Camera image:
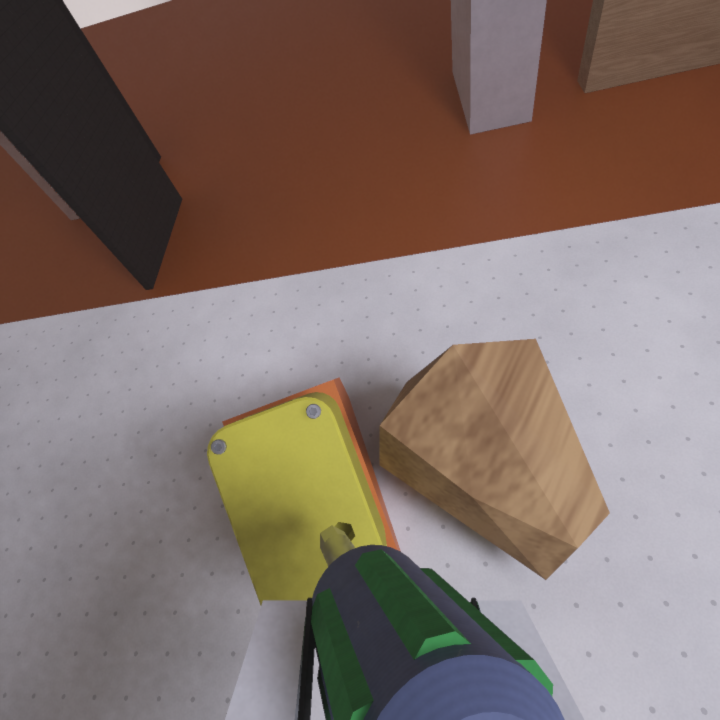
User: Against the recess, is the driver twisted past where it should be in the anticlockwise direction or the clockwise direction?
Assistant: clockwise

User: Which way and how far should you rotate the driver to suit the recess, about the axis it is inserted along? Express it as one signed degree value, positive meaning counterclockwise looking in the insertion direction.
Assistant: +21°

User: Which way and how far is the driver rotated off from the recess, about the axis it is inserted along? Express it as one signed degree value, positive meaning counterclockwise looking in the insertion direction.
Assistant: -21°

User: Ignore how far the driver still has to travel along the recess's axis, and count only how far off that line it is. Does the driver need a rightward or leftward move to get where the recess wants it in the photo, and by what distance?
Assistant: Rightward, 3.0 mm

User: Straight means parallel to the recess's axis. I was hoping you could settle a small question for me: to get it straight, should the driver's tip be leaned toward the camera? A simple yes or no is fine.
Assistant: Yes

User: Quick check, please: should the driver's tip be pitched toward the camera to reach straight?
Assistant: Yes

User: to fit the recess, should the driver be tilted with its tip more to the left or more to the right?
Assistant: right

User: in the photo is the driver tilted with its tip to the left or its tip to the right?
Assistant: left

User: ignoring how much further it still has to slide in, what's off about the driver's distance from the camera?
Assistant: it's too close
